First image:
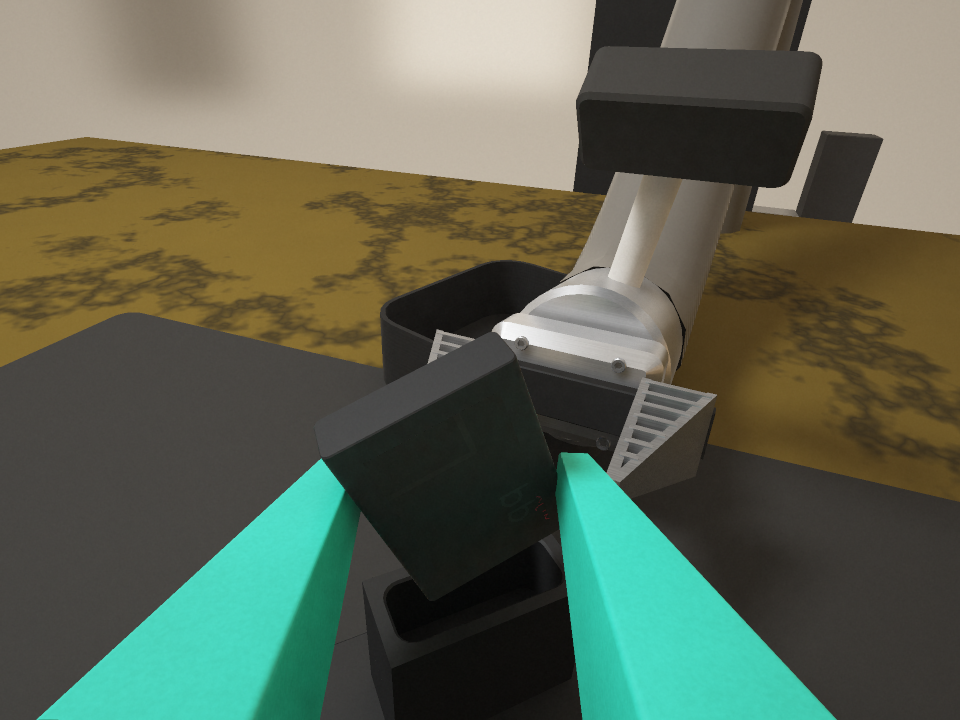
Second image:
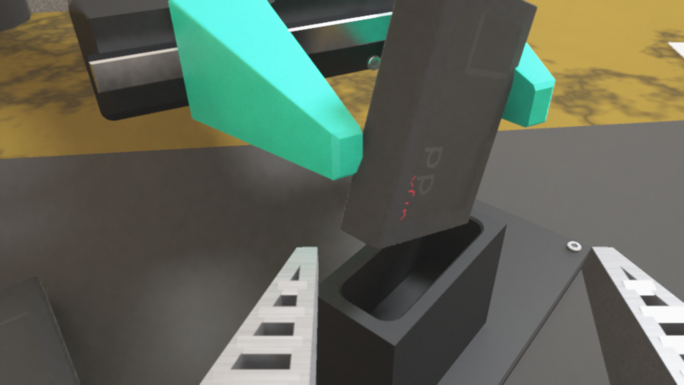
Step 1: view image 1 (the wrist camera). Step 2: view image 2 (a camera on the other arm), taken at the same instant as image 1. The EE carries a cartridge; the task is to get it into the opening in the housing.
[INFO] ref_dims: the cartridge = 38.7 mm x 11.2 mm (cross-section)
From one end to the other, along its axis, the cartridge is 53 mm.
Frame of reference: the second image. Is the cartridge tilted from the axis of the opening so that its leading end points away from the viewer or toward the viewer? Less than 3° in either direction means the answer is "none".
Toward
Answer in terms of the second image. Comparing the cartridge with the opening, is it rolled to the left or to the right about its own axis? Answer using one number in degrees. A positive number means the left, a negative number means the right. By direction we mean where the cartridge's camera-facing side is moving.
+4
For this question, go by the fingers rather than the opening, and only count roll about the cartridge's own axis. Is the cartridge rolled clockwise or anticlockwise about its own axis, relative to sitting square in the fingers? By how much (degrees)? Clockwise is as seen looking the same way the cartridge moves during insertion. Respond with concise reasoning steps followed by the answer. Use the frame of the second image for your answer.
Across its leading end, its midline runs from [390, 215] to [429, 235]
Square in the fingers, that would run from [397, 215] to [422, 236]
So it's rolled about 23° anticlockwise
Answer: Anticlockwise, 23°
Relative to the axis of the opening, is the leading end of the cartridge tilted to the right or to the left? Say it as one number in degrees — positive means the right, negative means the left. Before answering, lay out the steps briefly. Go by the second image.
Leading end at [409, 225]
30 mm back along its center line: [445, 97]
If it were straight, that would be at [418, 107]
The difference has a component of 27.5 px to the right
At about 4.93 px/mm, that's 27.5 / 4.93 = 5.6 mm
Its back end leans asin(5.6 / 30) = 11° that way, so its leading end points to the left
Answer: -11
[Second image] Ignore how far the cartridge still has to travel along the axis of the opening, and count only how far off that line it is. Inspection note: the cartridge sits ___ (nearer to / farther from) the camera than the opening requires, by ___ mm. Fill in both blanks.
Nearer to, 3.7 mm
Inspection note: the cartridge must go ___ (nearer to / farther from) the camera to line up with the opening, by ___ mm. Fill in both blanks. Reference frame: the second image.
Farther from, 3.7 mm
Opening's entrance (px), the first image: [476, 583]
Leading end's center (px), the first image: [494, 543]
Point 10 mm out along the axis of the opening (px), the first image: [478, 556]
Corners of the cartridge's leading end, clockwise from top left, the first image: [416, 565], [553, 488], [575, 520], [429, 604]
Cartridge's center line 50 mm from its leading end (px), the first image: [418, 400]
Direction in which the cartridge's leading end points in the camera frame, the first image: [0.30, 0.73, 0.61]
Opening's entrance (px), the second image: [415, 255]
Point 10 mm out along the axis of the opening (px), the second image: [418, 223]
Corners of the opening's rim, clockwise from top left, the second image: [333, 289], [434, 201], [487, 224], [390, 325]
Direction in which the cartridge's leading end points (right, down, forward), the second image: [-0.22, 0.92, 0.31]
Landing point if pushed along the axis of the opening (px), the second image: [406, 264]
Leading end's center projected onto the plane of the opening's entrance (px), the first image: [491, 577]
